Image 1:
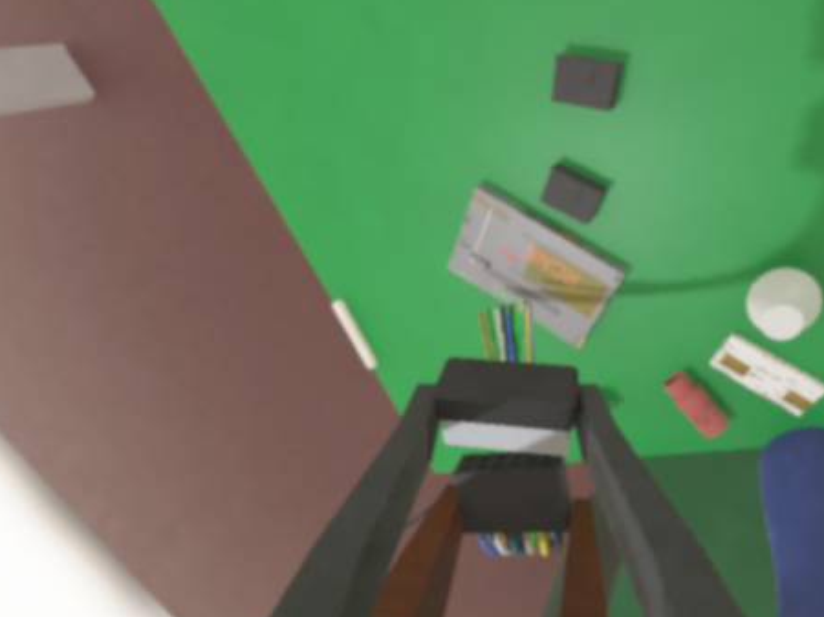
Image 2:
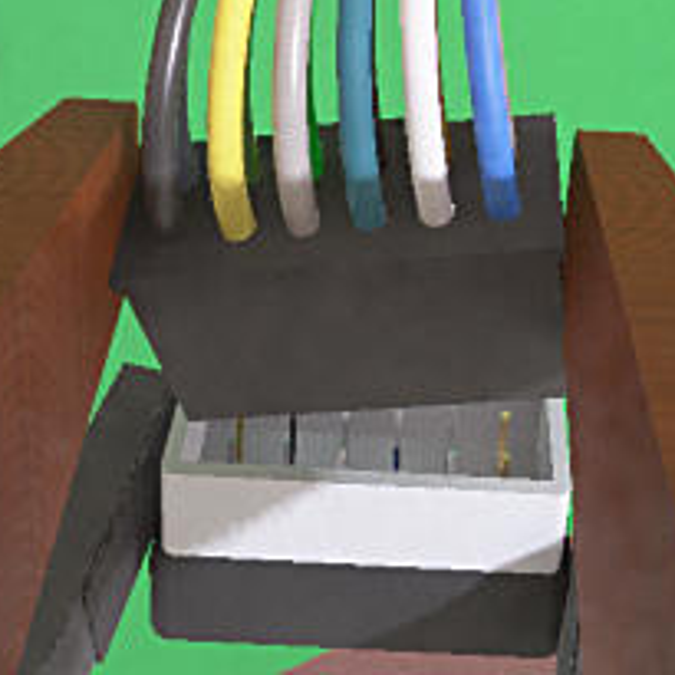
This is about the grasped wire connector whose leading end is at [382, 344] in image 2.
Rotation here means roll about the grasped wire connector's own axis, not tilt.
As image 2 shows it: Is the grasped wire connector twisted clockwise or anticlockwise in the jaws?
Anticlockwise

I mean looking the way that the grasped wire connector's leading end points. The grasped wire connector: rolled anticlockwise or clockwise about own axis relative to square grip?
Anticlockwise
